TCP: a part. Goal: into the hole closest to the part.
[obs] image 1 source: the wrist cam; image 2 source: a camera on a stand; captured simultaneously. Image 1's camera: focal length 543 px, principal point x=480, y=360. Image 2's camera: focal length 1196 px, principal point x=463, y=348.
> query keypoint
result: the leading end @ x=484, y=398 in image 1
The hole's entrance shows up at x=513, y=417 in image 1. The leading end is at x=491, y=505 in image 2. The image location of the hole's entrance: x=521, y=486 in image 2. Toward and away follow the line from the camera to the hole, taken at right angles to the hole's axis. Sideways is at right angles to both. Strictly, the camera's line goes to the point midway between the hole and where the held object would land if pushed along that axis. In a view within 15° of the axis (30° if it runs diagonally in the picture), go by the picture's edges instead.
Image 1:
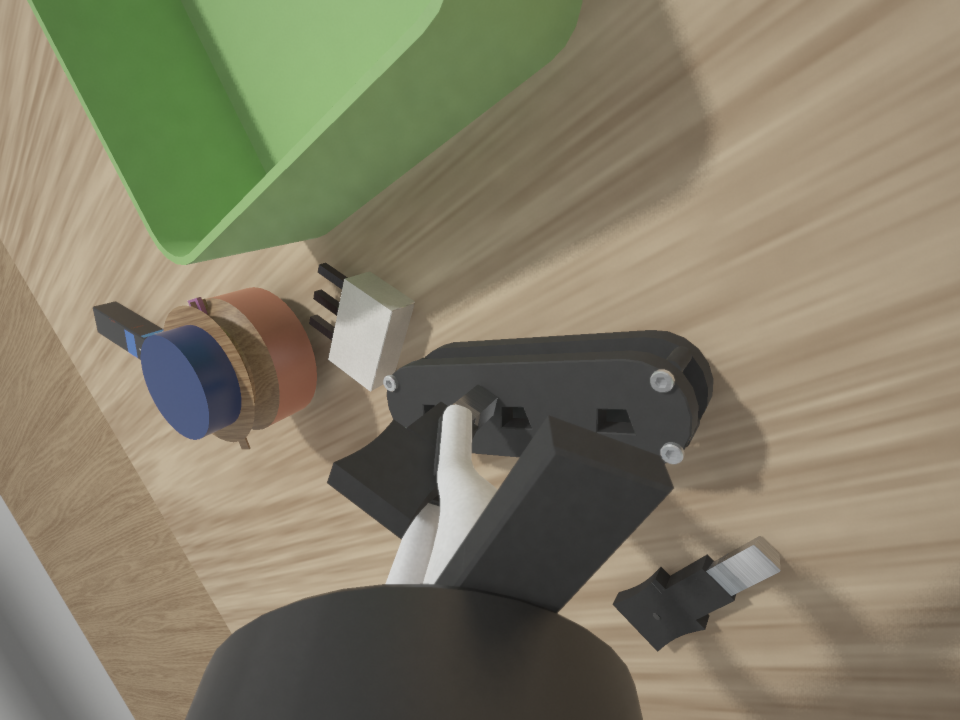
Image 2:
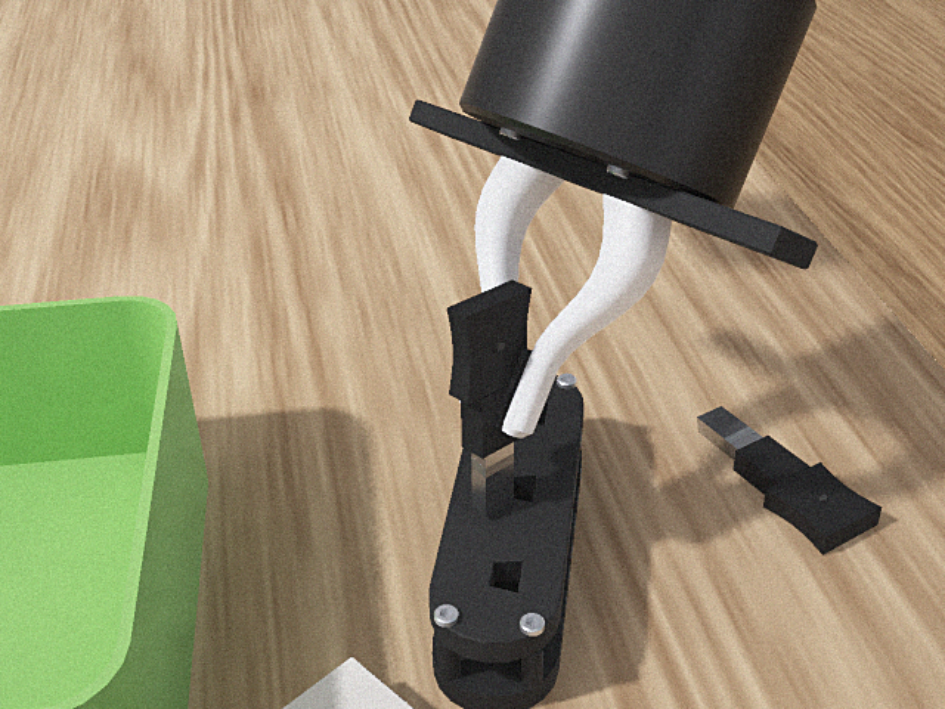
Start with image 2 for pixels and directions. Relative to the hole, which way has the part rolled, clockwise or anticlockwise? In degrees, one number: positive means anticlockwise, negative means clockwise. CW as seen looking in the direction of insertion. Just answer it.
-38
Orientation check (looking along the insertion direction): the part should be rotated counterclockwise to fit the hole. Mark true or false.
True
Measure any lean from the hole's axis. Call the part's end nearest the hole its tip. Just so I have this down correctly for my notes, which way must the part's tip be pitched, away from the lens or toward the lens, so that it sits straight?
Away
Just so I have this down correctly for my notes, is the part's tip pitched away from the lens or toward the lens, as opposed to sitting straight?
Toward
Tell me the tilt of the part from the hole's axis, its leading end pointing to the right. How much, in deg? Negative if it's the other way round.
0
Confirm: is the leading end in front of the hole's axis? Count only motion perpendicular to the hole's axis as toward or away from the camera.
yes
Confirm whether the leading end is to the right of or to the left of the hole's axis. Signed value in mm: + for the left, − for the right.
+7.4
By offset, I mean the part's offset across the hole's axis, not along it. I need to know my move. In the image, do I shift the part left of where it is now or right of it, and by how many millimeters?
Right of it, 7.4 mm
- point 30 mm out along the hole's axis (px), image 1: x=454, y=468
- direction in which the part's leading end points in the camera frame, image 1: [0.44, -0.32, 0.84]
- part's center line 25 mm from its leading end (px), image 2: x=490, y=418
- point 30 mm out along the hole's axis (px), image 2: x=521, y=390
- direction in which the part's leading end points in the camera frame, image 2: [0.02, 0.88, 0.48]
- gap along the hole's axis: 0.7 mm
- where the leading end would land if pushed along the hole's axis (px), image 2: x=491, y=507
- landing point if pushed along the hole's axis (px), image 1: x=485, y=397
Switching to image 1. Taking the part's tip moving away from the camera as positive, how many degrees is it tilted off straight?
6°
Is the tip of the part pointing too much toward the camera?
No
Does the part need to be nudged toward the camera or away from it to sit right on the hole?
Toward it
